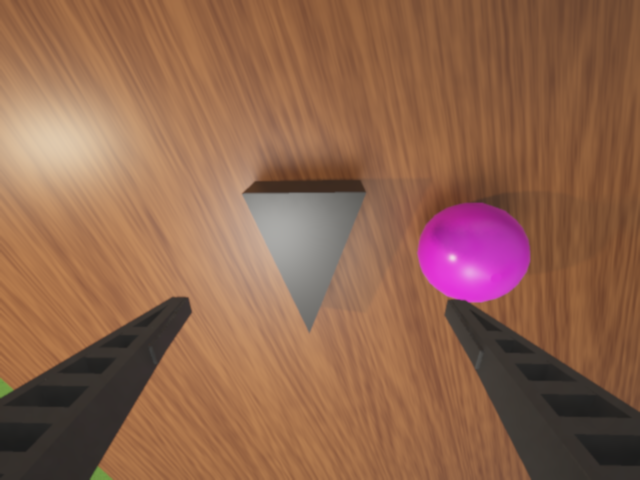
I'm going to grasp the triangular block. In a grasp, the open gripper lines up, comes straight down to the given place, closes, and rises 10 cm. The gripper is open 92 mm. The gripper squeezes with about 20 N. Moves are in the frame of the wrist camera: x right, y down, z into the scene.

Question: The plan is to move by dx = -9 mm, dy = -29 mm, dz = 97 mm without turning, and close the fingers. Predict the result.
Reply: It's held firmly, and lifts cleanly.

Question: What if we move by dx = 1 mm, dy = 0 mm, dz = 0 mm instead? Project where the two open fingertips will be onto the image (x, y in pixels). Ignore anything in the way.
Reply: [194, 304] and [449, 307]

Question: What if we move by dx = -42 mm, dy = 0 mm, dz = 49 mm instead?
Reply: [152, 284] and [324, 285]

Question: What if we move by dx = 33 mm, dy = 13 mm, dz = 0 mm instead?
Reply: [280, 339] and [536, 342]

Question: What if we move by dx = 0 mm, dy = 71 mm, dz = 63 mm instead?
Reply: [239, 401] and [397, 404]
